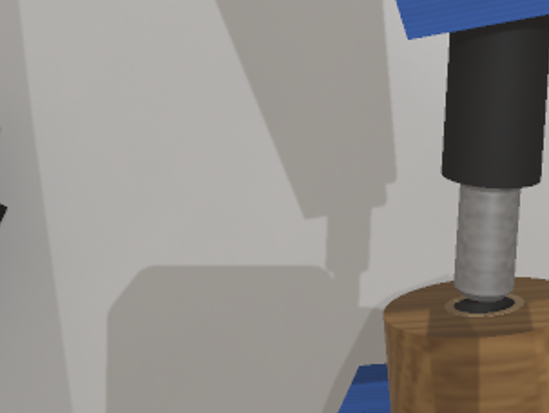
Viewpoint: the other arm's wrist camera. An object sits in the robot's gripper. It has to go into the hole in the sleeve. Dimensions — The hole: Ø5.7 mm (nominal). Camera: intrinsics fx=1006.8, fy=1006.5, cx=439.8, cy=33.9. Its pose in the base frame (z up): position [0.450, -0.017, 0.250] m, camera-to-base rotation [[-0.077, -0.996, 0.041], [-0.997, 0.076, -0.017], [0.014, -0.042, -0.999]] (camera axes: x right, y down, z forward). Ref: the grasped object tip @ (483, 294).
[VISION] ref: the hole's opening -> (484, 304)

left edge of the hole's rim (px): (453, 306)
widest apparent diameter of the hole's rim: 61 px
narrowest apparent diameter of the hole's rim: 18 px
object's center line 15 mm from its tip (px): (493, 132)
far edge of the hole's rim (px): (483, 295)
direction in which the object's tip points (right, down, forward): [-0.06, 0.99, 0.10]
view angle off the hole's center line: 74°
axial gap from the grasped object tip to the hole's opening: 1.3 mm
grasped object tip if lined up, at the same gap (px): (483, 290)
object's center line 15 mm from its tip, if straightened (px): (470, 130)
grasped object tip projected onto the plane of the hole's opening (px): (484, 308)

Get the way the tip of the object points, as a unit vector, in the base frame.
[-0.98, 0.13, -0.14]

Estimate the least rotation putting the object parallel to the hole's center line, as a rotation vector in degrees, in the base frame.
[0, 5, 8]

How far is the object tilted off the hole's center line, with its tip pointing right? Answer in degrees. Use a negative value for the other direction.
-8

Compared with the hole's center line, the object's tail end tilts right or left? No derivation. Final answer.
right

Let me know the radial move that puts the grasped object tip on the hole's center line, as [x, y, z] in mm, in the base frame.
[0.1, -0.1, -1.3]

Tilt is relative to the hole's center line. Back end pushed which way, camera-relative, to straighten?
Away from the camera.

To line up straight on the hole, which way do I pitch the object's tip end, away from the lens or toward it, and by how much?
Toward the lens, 4°

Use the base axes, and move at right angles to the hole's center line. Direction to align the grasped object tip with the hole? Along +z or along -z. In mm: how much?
1.3 mm -z
